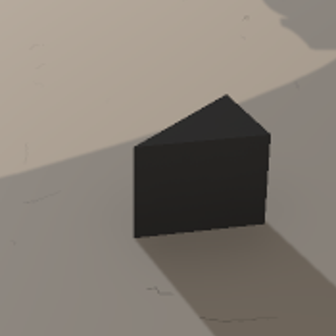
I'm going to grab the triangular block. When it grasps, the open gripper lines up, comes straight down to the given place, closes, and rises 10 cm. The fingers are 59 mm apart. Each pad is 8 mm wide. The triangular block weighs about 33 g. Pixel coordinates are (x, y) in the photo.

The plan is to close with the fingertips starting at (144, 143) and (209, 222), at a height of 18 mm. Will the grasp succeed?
Yes.
